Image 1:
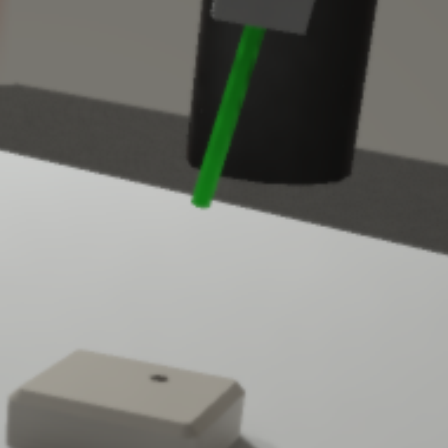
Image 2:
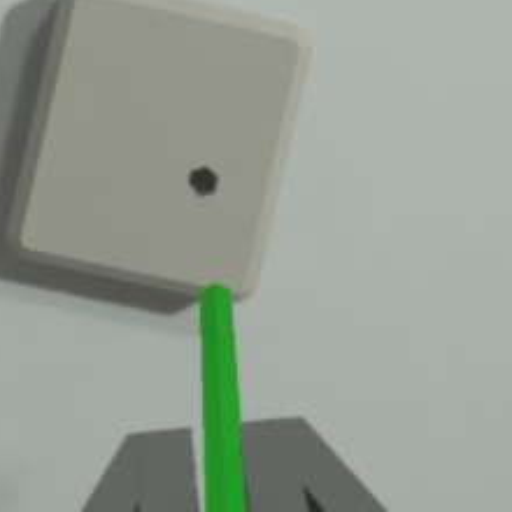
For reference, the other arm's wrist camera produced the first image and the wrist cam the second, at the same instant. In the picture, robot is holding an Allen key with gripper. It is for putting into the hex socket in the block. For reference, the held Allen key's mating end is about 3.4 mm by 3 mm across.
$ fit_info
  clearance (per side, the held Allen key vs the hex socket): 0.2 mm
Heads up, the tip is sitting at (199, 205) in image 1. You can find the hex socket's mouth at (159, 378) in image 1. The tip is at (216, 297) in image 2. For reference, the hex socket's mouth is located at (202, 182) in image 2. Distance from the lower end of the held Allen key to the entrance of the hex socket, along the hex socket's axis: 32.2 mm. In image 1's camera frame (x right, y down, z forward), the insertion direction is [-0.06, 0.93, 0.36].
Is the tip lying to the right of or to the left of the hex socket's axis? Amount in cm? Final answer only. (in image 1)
Right, 0.39 cm
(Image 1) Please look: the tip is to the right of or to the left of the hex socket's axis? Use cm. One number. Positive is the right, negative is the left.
0.39
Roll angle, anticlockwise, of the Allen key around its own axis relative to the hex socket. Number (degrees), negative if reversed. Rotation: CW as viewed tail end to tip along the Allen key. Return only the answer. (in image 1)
18
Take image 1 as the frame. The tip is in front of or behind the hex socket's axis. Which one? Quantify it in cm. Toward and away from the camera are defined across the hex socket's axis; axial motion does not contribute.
In front, 0.11 cm
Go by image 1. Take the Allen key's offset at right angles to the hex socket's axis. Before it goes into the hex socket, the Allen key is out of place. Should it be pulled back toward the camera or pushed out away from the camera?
Pushed out
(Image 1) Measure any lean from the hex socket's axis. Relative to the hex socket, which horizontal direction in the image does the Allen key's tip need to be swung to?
Right
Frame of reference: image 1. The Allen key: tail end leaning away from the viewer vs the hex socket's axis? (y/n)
No
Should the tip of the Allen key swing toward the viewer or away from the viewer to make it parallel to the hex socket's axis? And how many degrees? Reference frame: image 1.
Toward, 4°
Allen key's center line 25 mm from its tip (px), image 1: (244, 62)
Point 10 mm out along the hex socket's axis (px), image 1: (164, 325)
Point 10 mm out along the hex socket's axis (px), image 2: (208, 201)
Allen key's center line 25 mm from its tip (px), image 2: (224, 464)
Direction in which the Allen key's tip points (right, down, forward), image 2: [0.00, -0.22, 0.98]
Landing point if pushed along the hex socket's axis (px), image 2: (196, 214)
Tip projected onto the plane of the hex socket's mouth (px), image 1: (180, 382)
